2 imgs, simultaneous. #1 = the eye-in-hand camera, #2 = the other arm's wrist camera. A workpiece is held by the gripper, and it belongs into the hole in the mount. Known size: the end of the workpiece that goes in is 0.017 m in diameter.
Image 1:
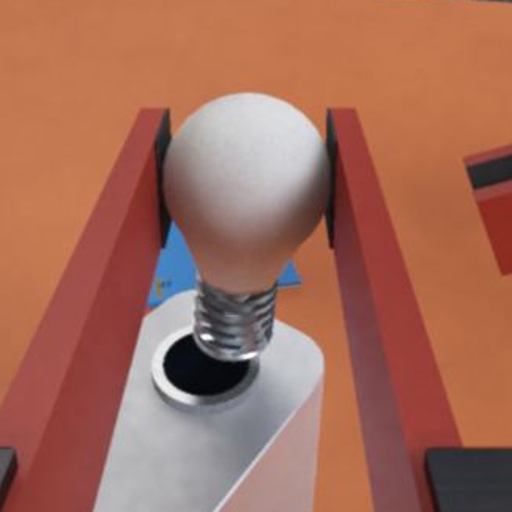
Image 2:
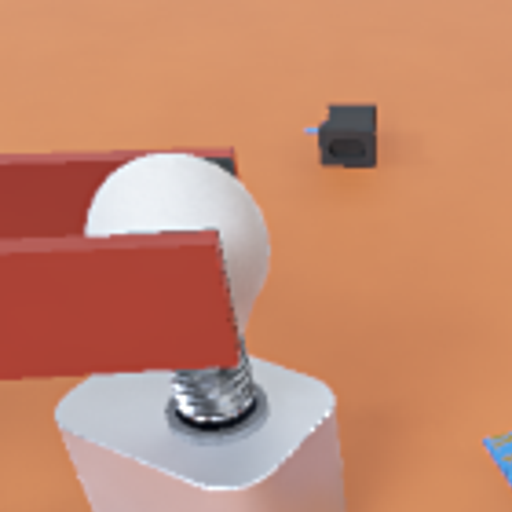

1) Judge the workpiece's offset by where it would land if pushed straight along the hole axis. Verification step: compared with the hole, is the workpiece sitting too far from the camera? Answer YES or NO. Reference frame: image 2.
NO
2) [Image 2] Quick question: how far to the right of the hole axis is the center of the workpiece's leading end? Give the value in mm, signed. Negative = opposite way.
0.2
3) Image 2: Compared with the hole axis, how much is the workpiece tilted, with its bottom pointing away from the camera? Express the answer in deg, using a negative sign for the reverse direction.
4
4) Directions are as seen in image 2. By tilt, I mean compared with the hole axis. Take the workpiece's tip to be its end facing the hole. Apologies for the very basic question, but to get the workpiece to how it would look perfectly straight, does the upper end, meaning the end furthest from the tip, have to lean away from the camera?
Yes
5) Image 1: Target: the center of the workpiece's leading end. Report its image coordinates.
[231, 333]
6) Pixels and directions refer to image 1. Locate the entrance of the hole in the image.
[206, 361]
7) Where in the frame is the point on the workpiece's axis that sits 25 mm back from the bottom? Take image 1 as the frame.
[242, 229]
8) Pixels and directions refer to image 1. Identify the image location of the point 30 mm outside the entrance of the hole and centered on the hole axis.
[207, 238]
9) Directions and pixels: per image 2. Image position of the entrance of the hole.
[216, 405]
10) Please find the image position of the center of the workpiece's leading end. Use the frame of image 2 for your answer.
[215, 396]
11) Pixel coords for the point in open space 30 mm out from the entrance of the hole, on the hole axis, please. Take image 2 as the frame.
[190, 287]
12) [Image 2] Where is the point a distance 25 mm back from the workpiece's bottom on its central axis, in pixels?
[193, 299]
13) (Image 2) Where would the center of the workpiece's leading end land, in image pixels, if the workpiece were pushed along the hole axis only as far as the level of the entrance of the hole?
[220, 419]
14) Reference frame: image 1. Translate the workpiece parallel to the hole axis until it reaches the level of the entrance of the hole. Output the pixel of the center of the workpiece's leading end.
[231, 357]
